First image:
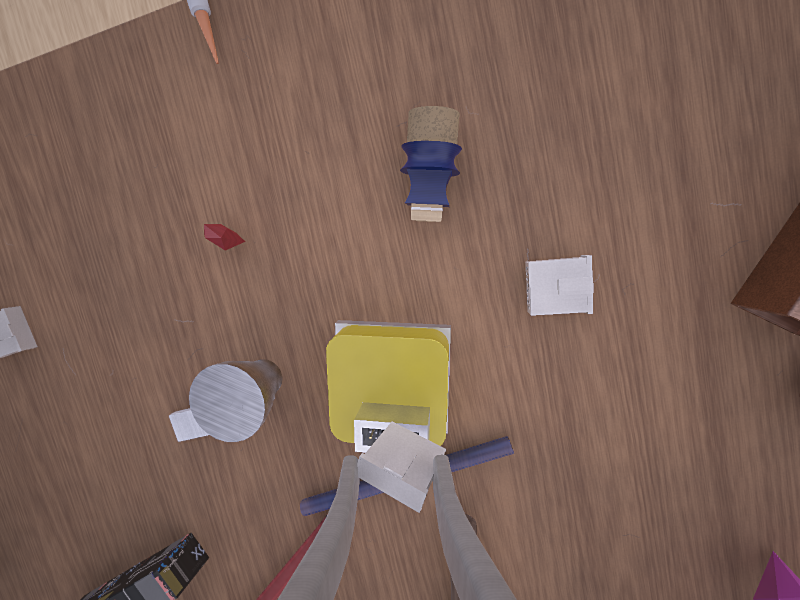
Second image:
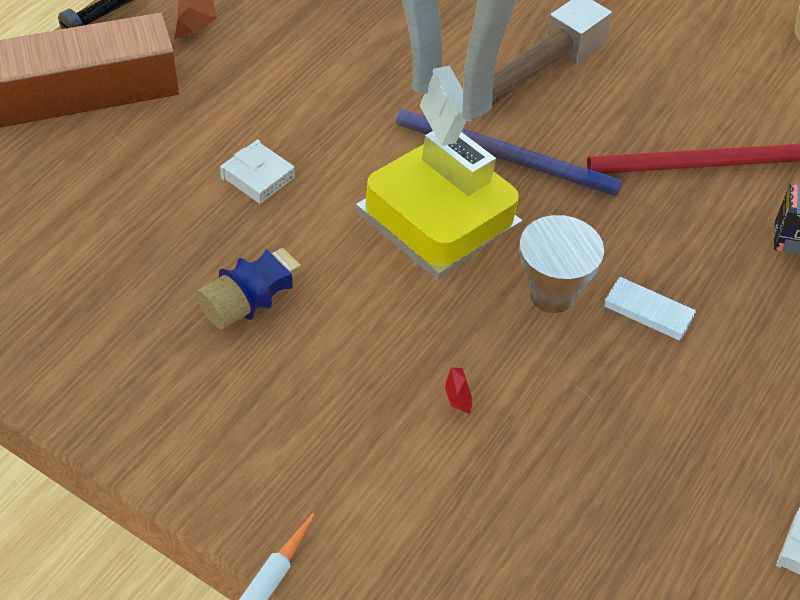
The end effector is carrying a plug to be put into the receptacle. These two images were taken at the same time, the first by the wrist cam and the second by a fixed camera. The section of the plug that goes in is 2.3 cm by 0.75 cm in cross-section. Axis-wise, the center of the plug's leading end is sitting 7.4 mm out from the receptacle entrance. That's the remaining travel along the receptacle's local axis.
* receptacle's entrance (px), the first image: [390, 438]
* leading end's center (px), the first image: [416, 442]
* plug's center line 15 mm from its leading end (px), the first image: [401, 465]
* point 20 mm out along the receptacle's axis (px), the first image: [380, 471]
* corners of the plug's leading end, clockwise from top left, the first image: [392, 420], [446, 448], [440, 464], [387, 436]
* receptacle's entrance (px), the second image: [460, 146]
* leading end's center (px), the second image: [437, 124]
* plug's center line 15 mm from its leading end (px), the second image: [446, 103]
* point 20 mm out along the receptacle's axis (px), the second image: [466, 112]
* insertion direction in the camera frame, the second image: [-0.09, 0.66, 0.74]
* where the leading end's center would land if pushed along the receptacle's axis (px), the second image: [435, 137]
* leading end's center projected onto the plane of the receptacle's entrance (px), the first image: [417, 431]

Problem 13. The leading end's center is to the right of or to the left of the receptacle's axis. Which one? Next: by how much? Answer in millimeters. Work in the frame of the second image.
11.7 mm left

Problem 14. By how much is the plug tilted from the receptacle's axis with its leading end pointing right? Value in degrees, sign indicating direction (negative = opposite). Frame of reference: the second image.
-11

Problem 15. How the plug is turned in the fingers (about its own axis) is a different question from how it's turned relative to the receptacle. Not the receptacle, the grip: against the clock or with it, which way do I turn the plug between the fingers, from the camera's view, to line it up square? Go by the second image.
against

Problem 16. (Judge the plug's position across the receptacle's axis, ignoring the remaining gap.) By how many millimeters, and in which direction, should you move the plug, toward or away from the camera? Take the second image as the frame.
3.7 mm toward the camera

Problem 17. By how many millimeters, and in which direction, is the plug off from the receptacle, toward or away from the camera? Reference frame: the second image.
3.7 mm away from the camera

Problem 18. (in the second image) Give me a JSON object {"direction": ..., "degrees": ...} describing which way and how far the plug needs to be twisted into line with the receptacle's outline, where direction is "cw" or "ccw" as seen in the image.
{"direction": "ccw", "degrees": 16}

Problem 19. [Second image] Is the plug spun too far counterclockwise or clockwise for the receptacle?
Clockwise

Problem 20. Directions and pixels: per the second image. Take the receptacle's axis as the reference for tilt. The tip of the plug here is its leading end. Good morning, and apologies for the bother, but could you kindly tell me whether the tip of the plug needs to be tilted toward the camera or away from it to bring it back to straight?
Toward

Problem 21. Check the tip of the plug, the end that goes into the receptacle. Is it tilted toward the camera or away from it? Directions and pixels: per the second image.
Away from it

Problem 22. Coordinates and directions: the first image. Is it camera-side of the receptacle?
Yes.

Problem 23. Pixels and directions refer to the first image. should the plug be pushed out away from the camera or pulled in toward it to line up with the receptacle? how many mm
pushed out away from the camera, 6.8 mm

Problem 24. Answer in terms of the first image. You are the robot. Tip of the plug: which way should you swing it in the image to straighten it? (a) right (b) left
b

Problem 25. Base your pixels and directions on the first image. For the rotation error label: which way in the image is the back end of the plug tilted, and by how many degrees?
Left, 14°
